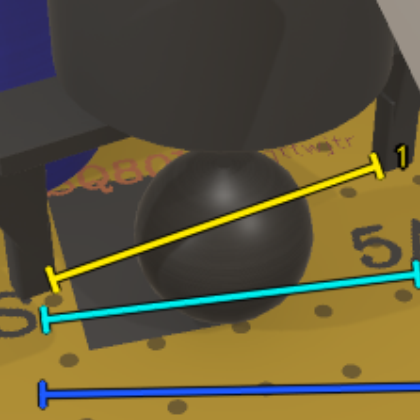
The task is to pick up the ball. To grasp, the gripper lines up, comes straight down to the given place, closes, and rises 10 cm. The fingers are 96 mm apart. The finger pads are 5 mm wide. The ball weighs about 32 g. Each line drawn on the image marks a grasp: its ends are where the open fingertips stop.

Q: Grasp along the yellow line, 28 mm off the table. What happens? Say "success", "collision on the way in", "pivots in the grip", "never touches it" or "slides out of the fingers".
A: success
